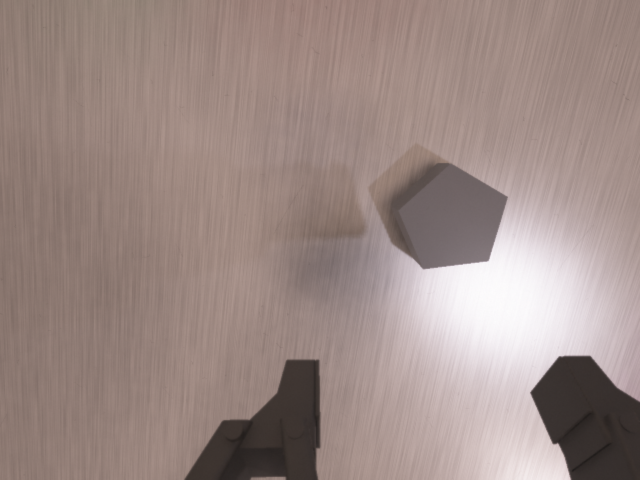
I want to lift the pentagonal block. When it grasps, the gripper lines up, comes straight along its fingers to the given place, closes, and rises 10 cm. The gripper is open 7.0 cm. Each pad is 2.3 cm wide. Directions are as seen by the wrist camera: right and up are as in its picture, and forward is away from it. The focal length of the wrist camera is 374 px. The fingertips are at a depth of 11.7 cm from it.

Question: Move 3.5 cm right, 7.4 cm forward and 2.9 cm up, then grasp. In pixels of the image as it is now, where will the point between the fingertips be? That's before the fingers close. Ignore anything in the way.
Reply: (456, 266)

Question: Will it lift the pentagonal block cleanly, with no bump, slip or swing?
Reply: No.

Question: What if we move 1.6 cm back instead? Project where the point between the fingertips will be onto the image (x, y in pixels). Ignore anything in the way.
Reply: (449, 398)

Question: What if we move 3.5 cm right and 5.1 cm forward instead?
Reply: (476, 335)

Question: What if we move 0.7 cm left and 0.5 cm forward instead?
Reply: (406, 371)

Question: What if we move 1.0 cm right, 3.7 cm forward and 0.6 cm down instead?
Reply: (429, 359)
